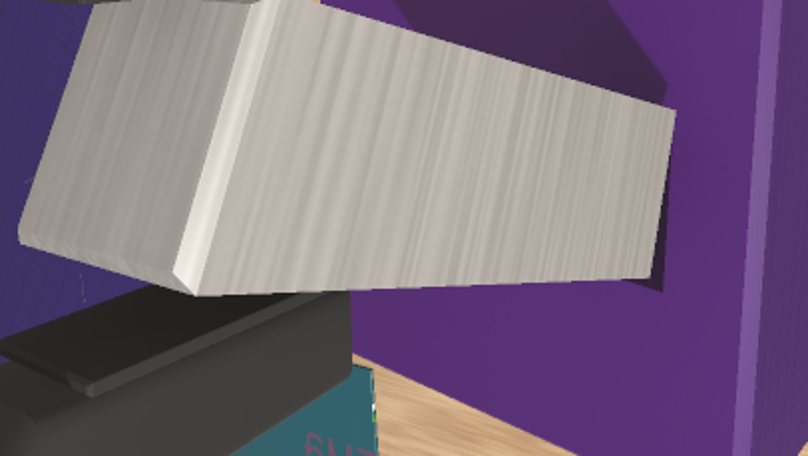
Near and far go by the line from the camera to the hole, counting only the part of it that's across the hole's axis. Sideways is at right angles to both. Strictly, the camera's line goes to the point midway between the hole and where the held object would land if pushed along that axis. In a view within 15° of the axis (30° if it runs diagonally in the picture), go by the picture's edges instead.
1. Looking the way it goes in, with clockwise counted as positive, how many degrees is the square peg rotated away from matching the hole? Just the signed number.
-5

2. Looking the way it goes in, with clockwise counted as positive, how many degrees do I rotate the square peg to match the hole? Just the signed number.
+5

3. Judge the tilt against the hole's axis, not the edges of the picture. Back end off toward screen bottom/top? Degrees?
Toward screen top, 17°

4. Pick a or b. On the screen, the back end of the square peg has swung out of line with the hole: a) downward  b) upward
b

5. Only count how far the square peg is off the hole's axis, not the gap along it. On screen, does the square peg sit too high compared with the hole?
Yes

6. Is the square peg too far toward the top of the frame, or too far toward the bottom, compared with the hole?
Too far toward the top

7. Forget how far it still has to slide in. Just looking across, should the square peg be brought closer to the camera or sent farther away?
farther away

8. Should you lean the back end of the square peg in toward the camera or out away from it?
away

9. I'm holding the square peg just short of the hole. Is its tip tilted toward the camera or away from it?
Away from the camera.
